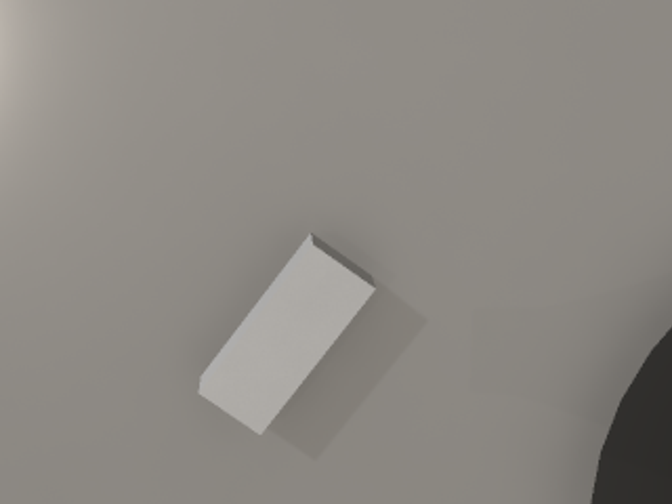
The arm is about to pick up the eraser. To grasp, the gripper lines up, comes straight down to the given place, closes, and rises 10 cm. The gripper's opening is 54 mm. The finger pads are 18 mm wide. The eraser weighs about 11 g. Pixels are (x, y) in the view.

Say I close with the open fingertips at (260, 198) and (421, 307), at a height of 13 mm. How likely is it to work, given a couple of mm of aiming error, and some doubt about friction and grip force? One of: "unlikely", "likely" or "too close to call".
too close to call
